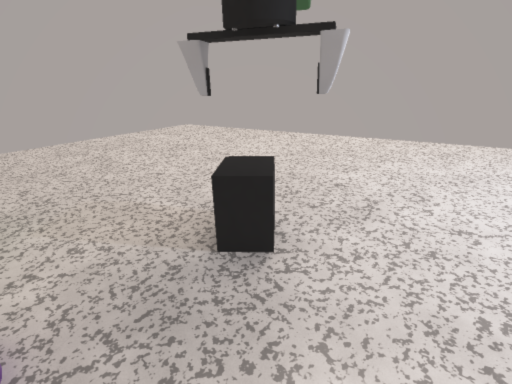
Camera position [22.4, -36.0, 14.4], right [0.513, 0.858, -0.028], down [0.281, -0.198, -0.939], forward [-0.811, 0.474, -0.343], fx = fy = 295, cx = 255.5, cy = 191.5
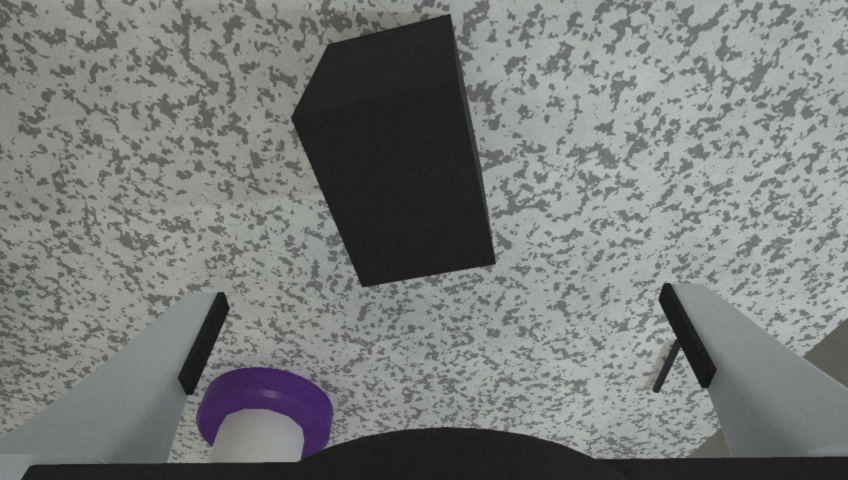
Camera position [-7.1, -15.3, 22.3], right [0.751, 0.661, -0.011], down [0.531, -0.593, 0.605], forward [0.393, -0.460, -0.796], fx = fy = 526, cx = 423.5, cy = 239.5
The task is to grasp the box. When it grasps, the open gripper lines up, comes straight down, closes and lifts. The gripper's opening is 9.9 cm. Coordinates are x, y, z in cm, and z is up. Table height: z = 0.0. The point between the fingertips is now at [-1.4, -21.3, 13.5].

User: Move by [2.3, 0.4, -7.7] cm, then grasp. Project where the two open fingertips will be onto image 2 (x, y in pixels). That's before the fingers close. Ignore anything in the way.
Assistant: [356, 176] and [633, 169]

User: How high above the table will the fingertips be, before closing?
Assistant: 5.8 cm

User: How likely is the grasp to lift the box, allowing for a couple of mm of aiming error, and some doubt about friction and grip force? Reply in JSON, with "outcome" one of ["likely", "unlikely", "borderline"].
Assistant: {"outcome": "unlikely"}
